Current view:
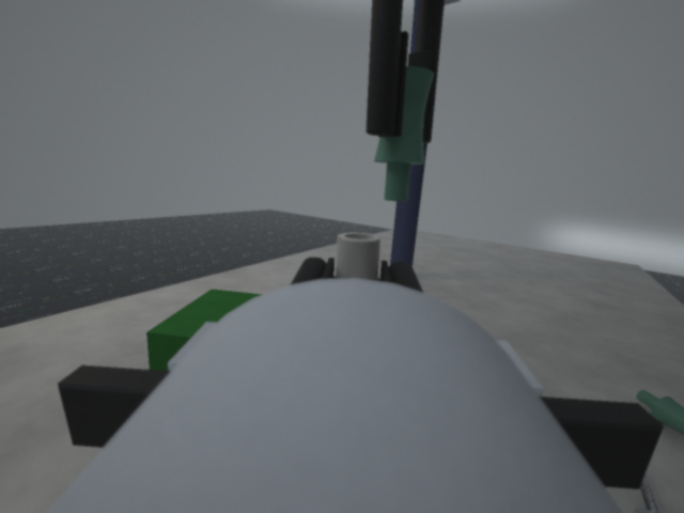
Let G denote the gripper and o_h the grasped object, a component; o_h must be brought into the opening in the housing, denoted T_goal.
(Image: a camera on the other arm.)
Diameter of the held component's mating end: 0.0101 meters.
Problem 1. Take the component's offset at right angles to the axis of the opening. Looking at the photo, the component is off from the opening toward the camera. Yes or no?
No
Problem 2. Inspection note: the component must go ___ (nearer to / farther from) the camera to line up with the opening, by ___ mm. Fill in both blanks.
Nearer to, 18.6 mm
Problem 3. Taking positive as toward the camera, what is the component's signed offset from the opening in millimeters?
-18.6 mm
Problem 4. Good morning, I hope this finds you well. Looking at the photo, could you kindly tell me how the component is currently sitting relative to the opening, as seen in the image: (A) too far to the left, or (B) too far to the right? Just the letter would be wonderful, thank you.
B
